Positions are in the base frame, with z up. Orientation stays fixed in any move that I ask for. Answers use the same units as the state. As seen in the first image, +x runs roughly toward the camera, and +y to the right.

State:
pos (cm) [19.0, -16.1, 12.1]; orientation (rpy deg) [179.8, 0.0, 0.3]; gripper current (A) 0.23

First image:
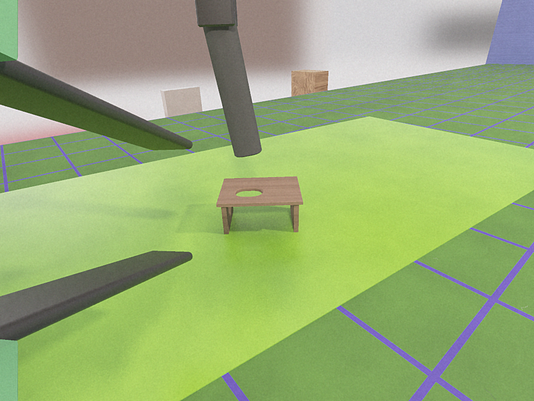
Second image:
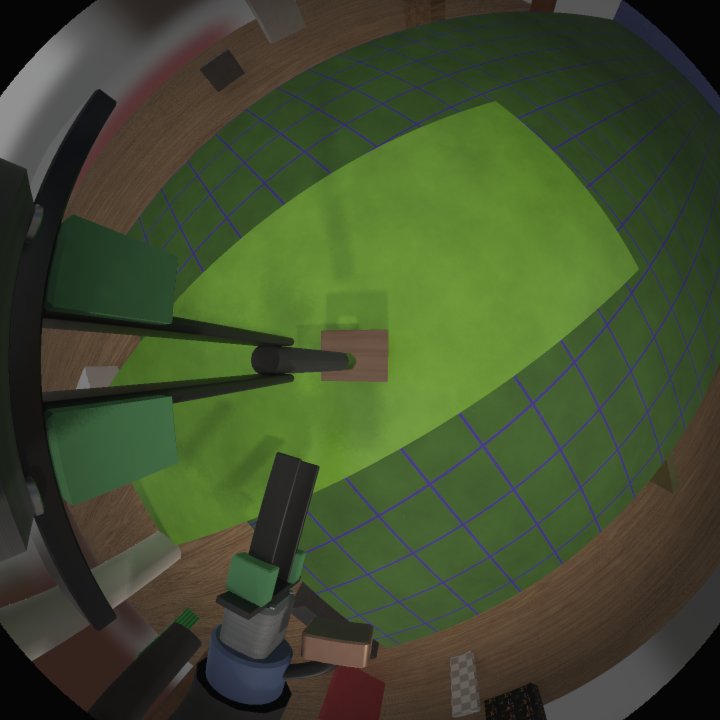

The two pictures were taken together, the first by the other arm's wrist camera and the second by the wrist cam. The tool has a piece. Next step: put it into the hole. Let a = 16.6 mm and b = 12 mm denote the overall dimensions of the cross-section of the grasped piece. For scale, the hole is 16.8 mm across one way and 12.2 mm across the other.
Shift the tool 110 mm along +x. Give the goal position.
[30.0, -16.1, 12.1]
